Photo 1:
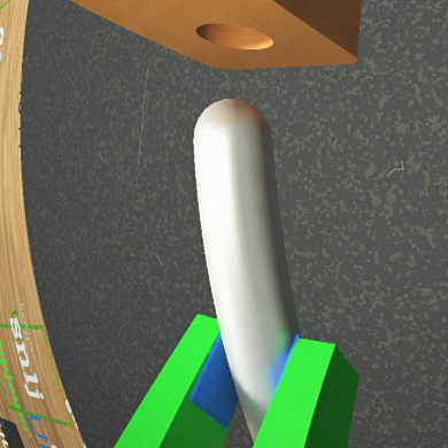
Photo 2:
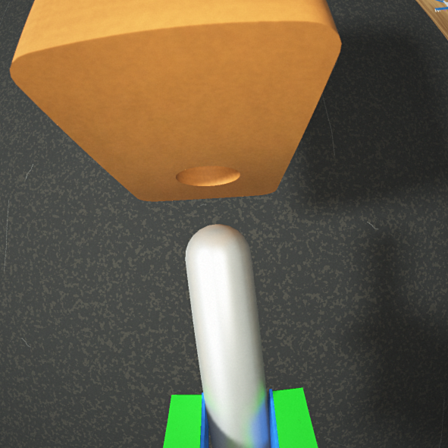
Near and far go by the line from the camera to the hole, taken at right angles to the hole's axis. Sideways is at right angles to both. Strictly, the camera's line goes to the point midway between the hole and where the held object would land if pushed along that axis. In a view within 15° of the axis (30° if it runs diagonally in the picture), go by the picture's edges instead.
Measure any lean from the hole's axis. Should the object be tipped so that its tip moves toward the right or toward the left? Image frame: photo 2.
Its tip should move toward the right.
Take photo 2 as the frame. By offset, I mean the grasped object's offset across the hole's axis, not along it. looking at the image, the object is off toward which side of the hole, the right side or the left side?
the right side
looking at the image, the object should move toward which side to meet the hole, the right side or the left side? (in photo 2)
the left side
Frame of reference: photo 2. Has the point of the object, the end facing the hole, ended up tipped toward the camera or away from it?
Toward the camera
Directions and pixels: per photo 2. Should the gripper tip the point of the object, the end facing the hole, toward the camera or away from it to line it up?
Away from it
